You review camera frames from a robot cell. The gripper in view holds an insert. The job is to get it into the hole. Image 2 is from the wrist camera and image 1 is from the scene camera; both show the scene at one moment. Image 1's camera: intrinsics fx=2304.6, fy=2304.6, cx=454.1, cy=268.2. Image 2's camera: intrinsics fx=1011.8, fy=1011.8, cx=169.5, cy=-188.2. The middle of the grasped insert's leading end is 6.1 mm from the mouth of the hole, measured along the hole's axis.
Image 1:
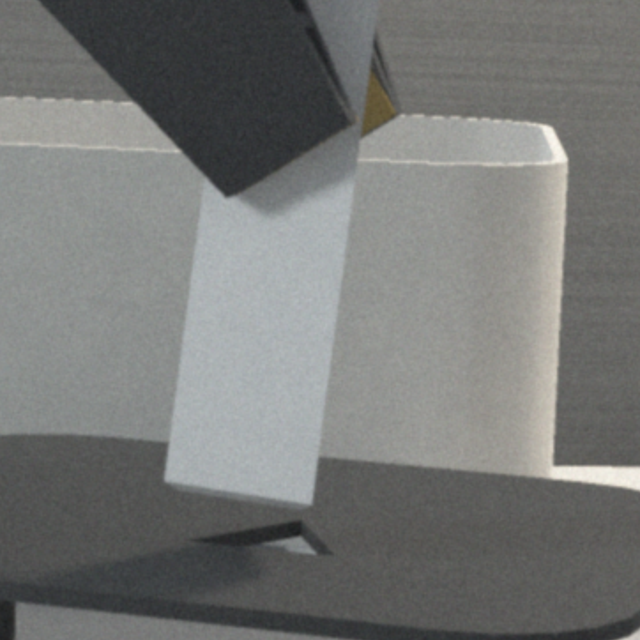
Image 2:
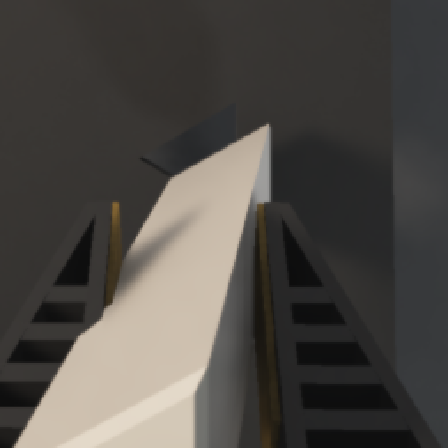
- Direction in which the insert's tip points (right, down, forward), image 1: [-0.13, 0.99, 0.01]
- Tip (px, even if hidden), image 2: (237, 179)
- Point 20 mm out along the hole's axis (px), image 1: (280, 377)
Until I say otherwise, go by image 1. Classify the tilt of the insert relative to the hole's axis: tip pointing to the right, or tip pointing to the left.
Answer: Left
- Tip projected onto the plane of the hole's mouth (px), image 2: (235, 168)
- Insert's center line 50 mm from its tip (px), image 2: (200, 291)
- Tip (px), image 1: (250, 497)
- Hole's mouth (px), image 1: (274, 538)
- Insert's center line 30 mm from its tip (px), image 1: (283, 250)
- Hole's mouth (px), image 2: (203, 158)
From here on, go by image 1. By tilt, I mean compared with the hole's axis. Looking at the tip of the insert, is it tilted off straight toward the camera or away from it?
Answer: Toward
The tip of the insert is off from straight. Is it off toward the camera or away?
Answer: toward
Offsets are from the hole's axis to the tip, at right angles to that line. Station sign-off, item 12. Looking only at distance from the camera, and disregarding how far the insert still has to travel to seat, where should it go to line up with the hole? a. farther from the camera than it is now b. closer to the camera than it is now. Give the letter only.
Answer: a
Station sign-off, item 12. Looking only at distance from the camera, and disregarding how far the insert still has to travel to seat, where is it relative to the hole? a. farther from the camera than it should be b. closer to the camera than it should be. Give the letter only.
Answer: b
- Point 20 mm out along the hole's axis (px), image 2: (205, 198)
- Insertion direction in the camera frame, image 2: [0.02, 0.05, 1.00]
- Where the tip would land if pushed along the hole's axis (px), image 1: (248, 546)
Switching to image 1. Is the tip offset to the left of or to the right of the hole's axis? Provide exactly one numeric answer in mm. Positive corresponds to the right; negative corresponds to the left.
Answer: -3
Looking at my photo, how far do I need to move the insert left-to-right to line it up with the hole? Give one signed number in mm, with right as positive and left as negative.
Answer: +3 mm
